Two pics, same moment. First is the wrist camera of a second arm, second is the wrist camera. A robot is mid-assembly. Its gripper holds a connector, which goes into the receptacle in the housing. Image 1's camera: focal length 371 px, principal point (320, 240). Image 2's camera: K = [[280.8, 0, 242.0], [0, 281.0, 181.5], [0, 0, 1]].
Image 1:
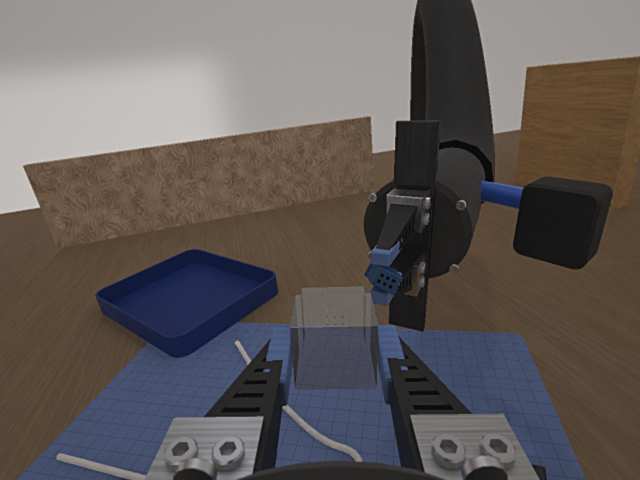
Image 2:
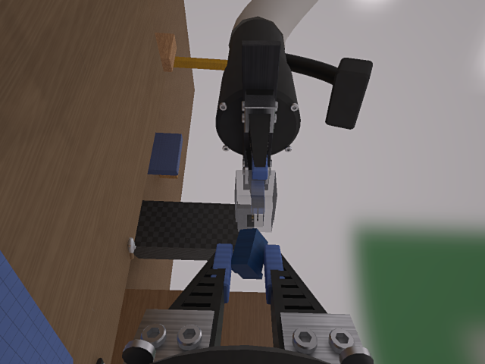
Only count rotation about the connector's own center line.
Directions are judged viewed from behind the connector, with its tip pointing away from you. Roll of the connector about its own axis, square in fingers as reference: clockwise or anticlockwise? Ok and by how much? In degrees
Anticlockwise, 29°
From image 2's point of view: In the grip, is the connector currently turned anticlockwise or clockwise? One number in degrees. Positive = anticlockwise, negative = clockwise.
29
